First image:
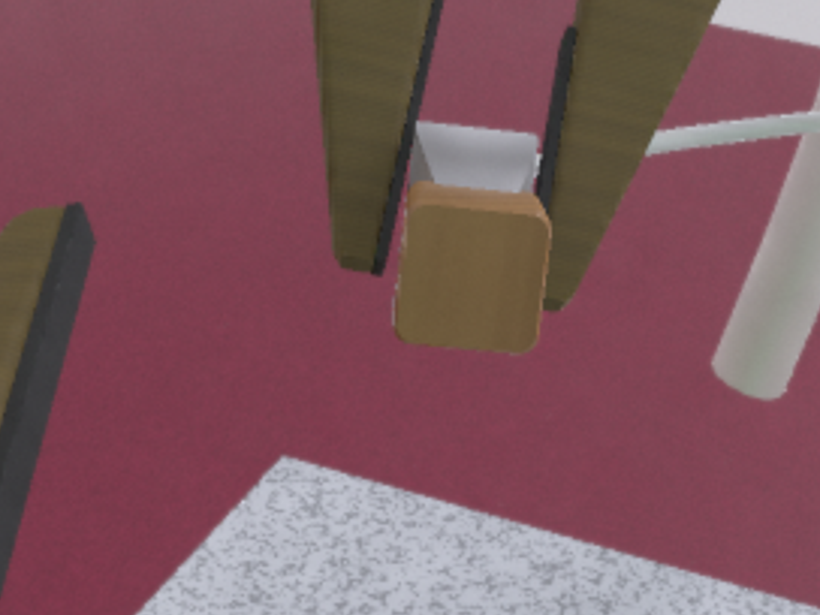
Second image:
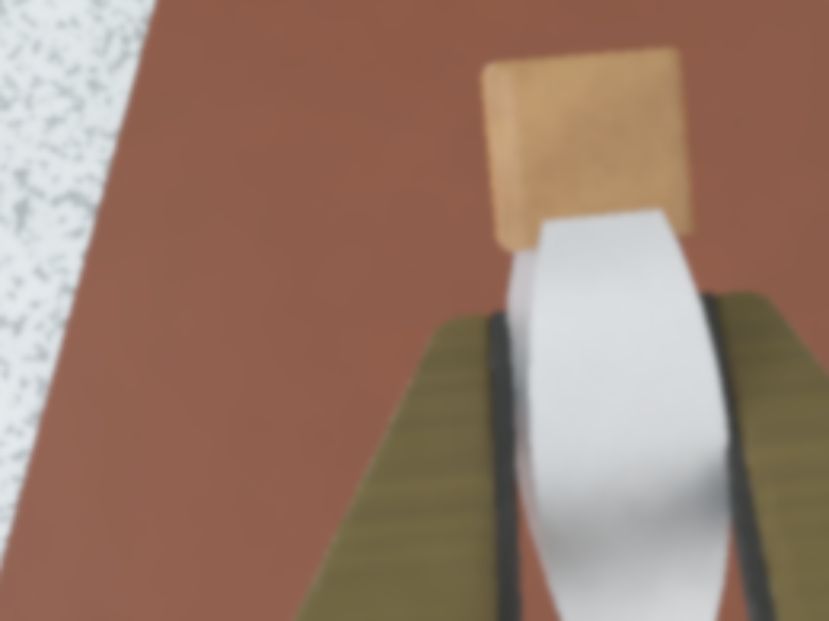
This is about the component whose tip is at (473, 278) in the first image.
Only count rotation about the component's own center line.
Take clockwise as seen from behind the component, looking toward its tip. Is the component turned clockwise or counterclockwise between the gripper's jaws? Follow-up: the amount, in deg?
clockwise, 6°
